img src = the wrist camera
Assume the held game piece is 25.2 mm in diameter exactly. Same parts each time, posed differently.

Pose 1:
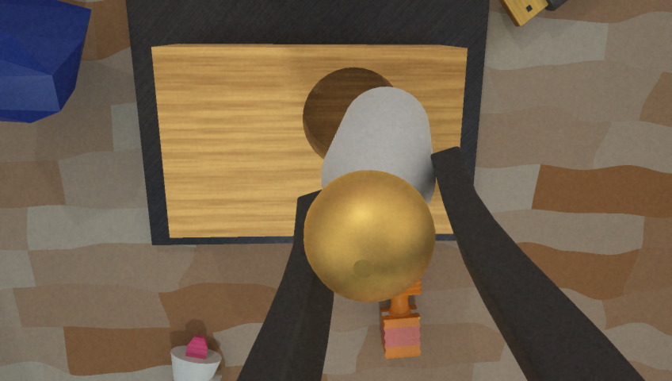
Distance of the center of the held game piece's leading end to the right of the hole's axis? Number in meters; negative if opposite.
+0.0086

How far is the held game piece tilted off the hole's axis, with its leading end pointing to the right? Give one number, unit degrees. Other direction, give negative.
+10
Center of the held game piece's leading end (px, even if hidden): (385, 129)
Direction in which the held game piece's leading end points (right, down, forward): [0.13, -0.38, 0.91]

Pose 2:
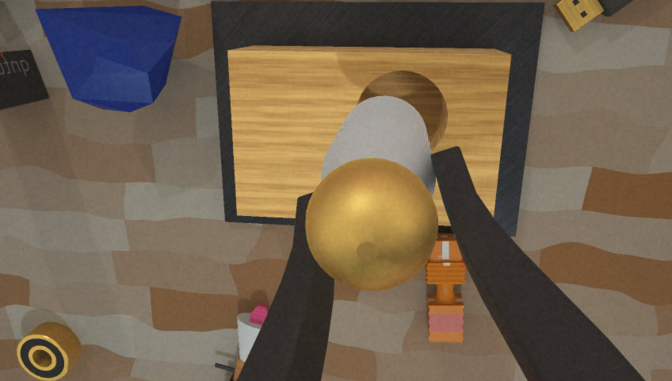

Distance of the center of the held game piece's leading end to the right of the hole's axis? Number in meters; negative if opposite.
-0.0049

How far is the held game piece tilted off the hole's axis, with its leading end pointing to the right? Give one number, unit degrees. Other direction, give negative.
0
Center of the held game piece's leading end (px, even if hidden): (383, 138)
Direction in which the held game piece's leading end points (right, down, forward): [0.12, -0.32, 0.94]

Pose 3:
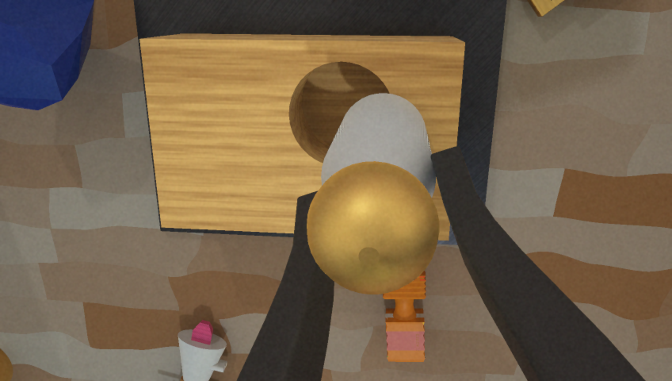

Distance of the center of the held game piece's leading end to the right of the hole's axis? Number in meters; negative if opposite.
+0.0123

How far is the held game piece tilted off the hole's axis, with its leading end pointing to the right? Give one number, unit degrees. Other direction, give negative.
0
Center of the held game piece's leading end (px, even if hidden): (382, 136)
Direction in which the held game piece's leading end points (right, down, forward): [0.11, -0.34, 0.94]

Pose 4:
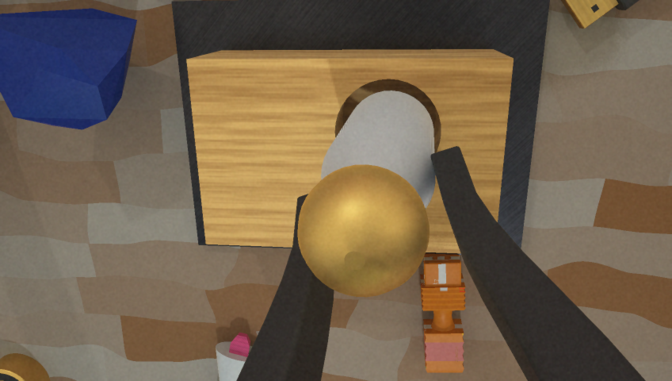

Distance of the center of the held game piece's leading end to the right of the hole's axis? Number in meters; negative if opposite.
+0.0007

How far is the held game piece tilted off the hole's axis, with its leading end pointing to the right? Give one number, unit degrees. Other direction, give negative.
+3
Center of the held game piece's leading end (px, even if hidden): (389, 133)
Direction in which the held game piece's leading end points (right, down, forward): [0.16, -0.35, 0.92]

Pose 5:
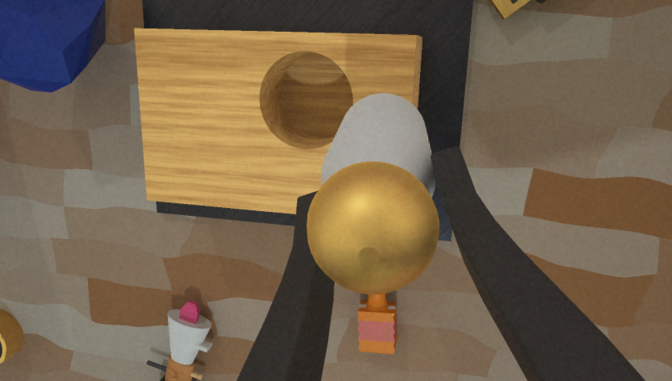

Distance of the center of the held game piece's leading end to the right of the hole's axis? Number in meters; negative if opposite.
+0.0265

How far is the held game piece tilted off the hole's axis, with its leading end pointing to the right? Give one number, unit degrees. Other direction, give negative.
-6
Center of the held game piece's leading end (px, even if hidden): (382, 136)
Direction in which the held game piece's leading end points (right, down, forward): [0.11, -0.34, 0.94]

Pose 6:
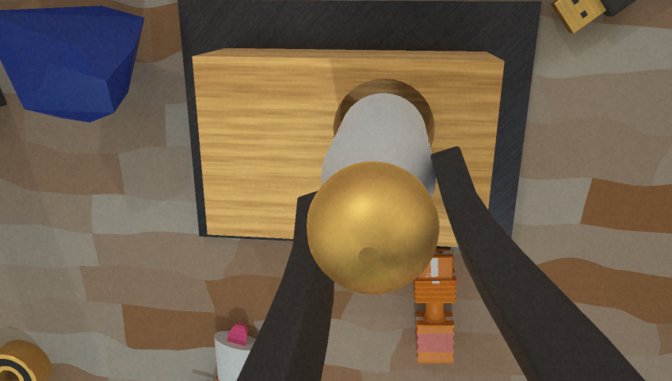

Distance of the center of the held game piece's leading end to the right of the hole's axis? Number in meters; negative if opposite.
0.0000

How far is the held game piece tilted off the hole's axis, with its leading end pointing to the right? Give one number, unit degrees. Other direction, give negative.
0
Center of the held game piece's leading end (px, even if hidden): (382, 136)
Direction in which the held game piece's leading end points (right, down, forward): [0.11, -0.34, 0.94]

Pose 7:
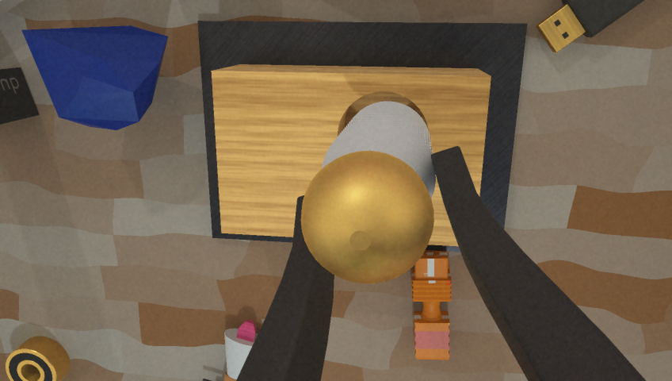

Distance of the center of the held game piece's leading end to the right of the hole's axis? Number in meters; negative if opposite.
+0.0021

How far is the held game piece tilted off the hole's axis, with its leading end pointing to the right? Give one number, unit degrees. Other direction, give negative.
+1
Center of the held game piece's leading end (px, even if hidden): (386, 144)
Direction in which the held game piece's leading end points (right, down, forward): [0.14, -0.27, 0.95]

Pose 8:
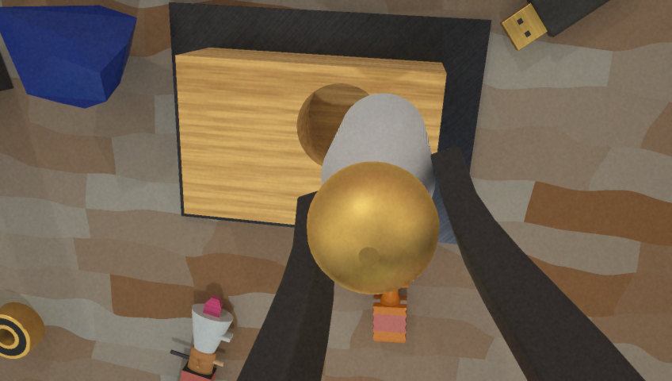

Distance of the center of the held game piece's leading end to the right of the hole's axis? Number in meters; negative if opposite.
+0.0160

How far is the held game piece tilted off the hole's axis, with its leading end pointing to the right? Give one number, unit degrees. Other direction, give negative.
-2
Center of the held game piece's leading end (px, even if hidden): (382, 136)
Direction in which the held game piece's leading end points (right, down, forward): [0.11, -0.34, 0.94]
